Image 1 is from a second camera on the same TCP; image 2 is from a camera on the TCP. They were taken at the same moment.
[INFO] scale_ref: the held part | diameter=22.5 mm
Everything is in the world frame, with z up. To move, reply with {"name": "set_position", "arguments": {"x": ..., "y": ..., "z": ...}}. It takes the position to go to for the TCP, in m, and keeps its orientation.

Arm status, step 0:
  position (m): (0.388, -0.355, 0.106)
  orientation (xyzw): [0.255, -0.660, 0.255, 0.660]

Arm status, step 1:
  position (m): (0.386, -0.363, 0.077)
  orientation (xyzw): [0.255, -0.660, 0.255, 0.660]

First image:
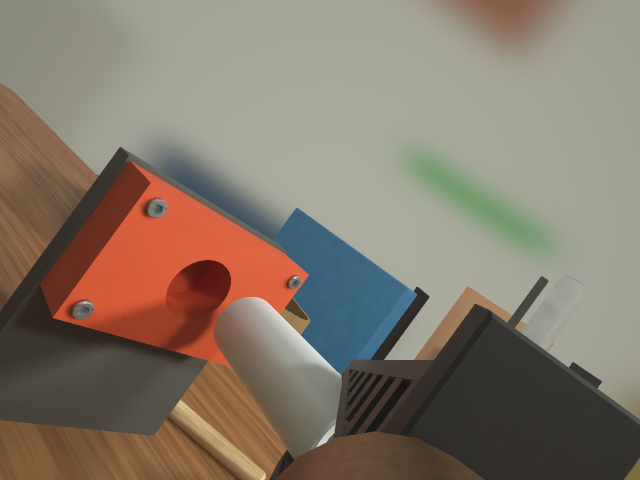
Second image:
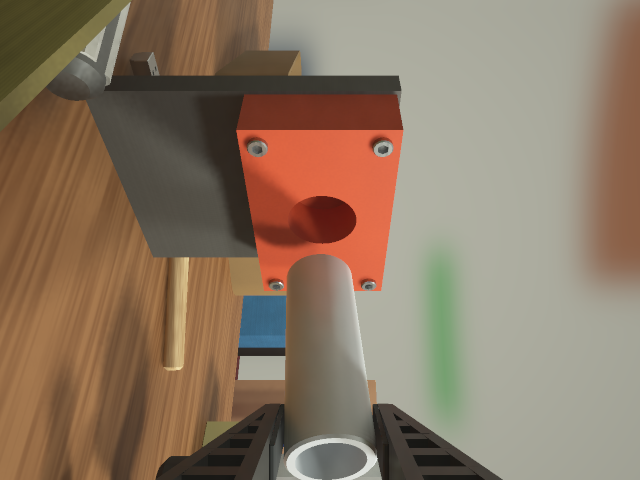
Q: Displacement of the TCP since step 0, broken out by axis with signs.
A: (-0.002, -0.008, -0.029)
